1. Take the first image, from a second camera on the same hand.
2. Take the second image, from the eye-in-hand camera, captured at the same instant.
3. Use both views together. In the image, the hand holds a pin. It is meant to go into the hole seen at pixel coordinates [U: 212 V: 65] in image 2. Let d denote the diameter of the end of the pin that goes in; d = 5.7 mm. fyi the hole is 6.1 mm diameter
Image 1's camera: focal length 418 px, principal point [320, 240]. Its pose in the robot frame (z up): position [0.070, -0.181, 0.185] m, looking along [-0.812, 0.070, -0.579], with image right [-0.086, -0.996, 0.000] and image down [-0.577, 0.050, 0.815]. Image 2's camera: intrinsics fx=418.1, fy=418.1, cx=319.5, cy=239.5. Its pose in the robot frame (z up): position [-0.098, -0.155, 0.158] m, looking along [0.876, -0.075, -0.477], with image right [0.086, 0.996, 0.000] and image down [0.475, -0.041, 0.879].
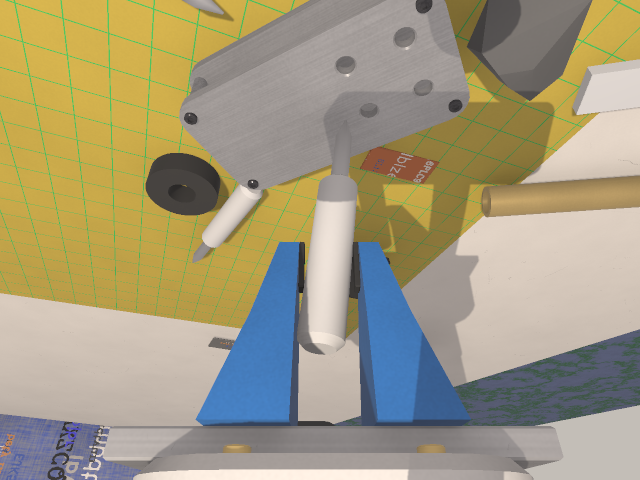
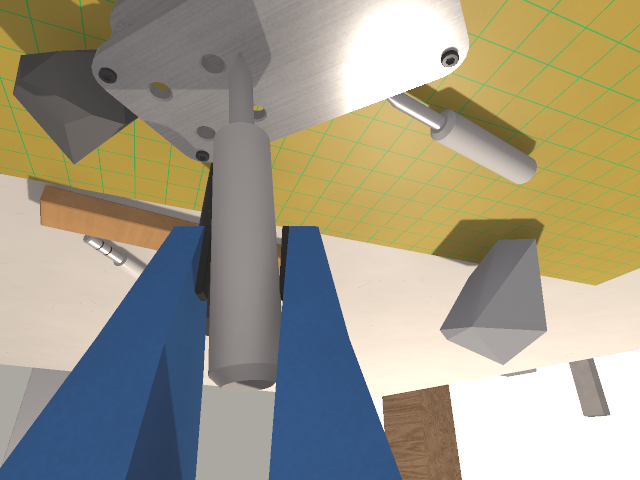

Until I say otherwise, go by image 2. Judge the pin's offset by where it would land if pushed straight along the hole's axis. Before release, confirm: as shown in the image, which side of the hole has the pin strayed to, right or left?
Right
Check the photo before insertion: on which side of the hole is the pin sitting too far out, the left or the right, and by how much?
The right, 6 mm
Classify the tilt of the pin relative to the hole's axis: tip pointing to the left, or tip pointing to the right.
Left
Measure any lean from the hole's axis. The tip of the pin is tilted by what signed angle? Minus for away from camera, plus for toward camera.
-4°
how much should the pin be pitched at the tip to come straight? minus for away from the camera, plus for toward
+4°
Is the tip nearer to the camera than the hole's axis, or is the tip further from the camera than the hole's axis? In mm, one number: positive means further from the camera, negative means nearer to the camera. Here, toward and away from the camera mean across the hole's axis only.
-6
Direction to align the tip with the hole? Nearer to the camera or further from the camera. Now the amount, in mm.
6 mm further
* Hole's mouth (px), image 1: [369, 111]
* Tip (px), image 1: [345, 121]
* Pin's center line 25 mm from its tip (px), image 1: [339, 173]
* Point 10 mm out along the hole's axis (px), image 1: [371, 130]
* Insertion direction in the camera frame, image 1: [0.00, -0.82, 0.58]
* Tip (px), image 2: [240, 53]
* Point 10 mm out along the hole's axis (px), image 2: [208, 92]
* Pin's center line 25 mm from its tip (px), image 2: [241, 122]
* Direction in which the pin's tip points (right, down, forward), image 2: [-0.11, -0.86, 0.50]
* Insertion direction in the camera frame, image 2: [0.00, -0.88, 0.48]
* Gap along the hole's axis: 0 mm
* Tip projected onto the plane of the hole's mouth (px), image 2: [240, 53]
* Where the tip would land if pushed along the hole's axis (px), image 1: [345, 120]
